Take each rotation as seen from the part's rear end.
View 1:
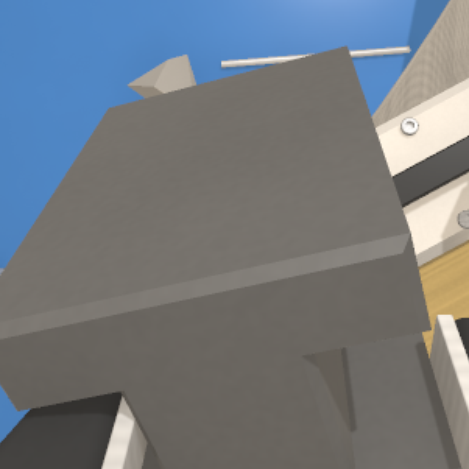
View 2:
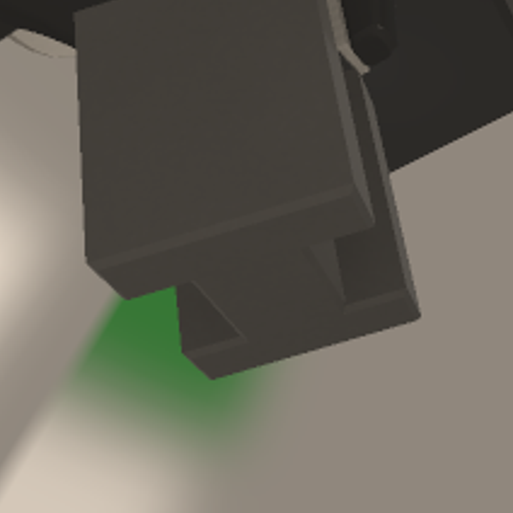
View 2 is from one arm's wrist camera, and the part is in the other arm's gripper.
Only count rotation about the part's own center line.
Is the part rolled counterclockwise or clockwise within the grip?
Counterclockwise
